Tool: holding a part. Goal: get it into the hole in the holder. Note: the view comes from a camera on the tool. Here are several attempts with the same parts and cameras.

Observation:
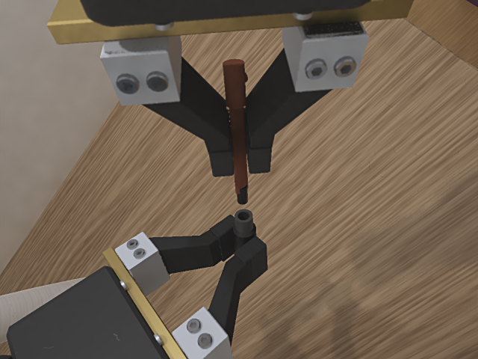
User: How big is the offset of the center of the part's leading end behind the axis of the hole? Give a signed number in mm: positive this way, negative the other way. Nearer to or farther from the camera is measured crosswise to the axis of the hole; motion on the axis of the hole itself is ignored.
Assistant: 0.0
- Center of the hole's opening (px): x=243, y=215
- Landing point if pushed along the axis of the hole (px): x=243, y=215
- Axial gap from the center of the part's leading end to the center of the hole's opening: 10.6 mm

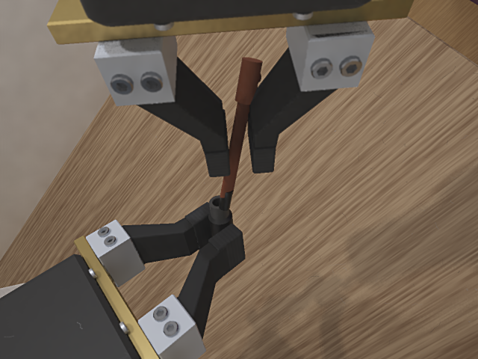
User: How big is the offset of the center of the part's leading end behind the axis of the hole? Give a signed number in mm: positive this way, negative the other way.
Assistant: -6.4
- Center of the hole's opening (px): x=218, y=201
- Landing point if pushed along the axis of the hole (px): x=224, y=210
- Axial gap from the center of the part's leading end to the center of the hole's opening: 1.9 mm

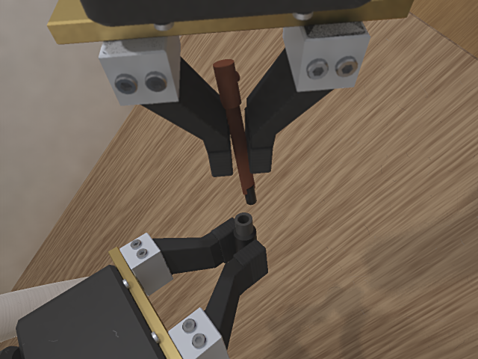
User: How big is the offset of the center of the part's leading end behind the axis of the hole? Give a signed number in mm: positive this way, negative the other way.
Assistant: -1.6
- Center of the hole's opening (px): x=243, y=219
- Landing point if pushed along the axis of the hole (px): x=253, y=220
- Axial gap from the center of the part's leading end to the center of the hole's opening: 13.7 mm

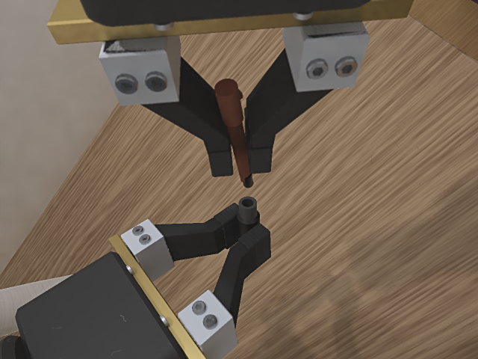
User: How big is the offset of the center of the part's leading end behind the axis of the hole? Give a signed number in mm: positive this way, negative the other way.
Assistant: 4.4
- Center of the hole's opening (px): x=247, y=202
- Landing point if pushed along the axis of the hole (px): x=249, y=196
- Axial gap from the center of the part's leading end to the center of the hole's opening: 9.3 mm

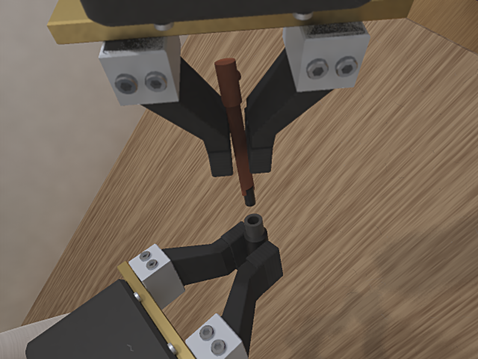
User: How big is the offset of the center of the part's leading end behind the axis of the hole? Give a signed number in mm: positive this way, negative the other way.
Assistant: -0.1
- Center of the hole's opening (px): x=253, y=219
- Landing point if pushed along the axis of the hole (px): x=253, y=220
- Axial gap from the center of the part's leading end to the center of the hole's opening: 11.5 mm

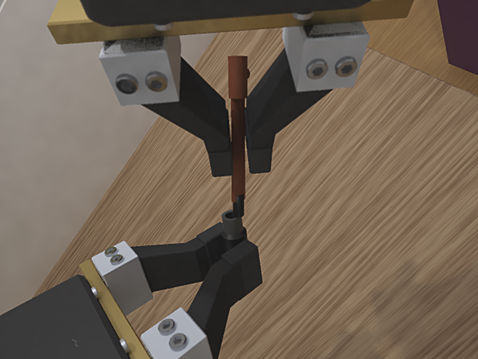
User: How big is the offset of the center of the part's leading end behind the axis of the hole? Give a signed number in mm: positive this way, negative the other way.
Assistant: -3.2
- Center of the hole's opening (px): x=231, y=214
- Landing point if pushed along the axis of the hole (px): x=238, y=217
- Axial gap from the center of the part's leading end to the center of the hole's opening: 1.5 mm

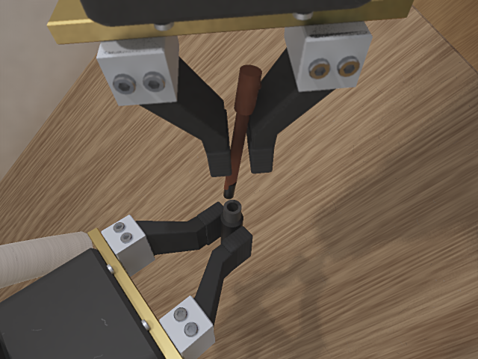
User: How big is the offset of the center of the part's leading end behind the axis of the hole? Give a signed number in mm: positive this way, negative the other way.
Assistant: 0.4
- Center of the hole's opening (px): x=232, y=206
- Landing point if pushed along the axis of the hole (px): x=228, y=205
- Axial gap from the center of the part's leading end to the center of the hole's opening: 8.9 mm

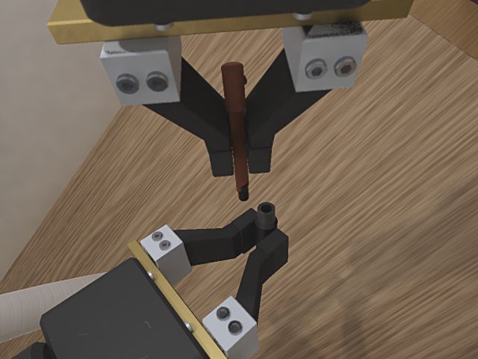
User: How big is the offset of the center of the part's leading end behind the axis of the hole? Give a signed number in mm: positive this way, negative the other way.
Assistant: -3.1
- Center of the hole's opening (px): x=266, y=208
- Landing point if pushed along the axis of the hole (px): x=244, y=213
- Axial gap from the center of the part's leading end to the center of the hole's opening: 11.4 mm
